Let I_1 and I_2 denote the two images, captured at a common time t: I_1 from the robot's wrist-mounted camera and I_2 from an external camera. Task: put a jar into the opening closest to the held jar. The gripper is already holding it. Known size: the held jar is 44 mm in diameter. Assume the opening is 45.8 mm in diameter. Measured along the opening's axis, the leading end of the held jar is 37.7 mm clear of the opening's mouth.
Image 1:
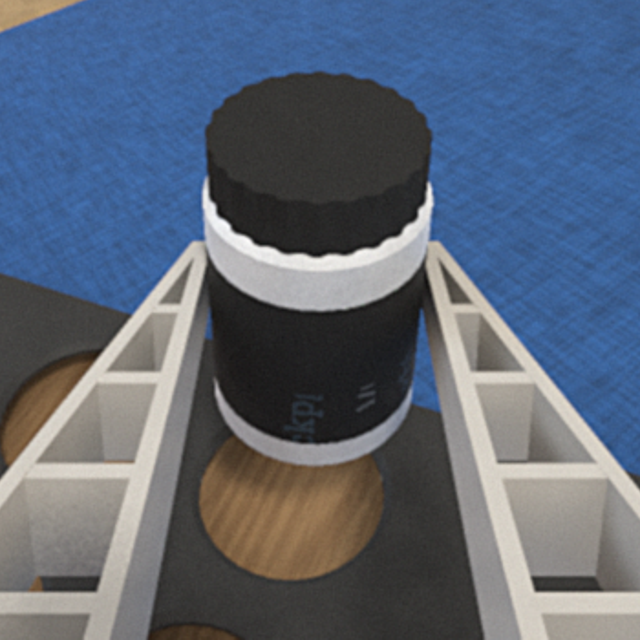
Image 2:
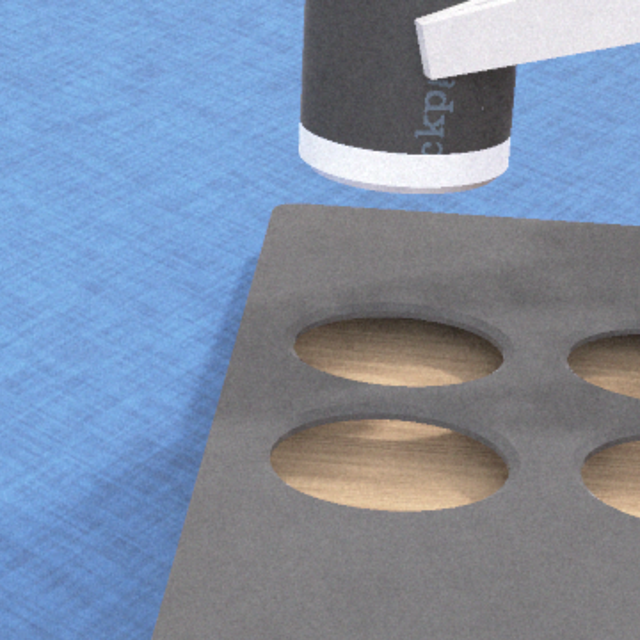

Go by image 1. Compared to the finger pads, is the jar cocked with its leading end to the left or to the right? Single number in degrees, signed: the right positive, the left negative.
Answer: -1

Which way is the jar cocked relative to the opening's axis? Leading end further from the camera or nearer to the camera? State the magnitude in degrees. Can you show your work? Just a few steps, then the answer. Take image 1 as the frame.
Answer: If it were straight, the jar would be seen about 40° from end-on
It's seen about 40° from end-on
Its back end leans 40 - 40 = 0°
So: 0°

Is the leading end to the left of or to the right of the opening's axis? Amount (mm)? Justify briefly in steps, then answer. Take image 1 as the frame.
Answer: Leading end at (313, 384), opening at (291, 485)
Gap along the axis ≈ 37.7 mm
Pushed straight in, it lands at (312, 486)
Its miss has a component of 20.3 px to the right
Scale that way ≈ 4.04 px/mm
Offset = 20.3 / 4.04 = 5.0 mm
So: right, 5.0 mm
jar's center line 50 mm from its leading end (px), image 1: (317, 214)
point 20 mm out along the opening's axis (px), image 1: (291, 433)
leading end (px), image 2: (403, 165)
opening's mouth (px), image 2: (399, 342)
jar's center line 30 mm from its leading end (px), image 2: (412, 22)
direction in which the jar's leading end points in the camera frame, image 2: [-0.06, 0.90, 0.44]
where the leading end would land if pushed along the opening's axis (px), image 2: (393, 333)

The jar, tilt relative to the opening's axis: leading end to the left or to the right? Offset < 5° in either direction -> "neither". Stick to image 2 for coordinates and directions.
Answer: neither
